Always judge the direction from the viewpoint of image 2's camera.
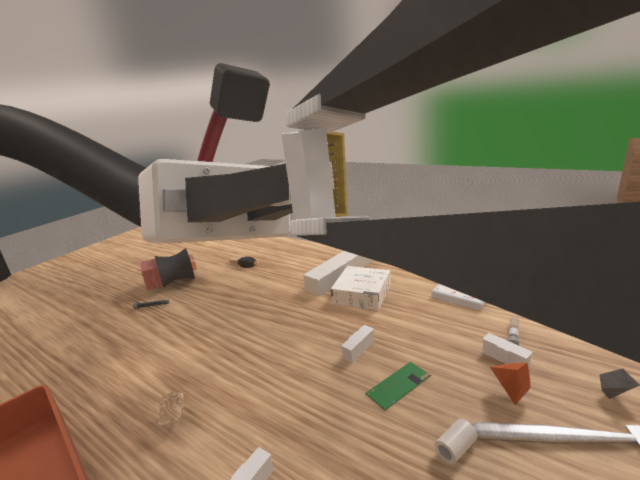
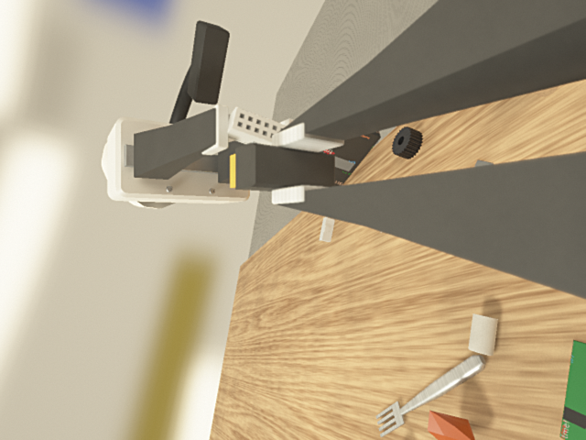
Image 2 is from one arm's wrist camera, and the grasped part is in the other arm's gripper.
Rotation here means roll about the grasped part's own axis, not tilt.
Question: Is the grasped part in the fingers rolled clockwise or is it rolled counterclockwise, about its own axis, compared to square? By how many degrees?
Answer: clockwise, 13°
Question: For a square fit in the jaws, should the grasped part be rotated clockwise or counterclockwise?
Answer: counterclockwise
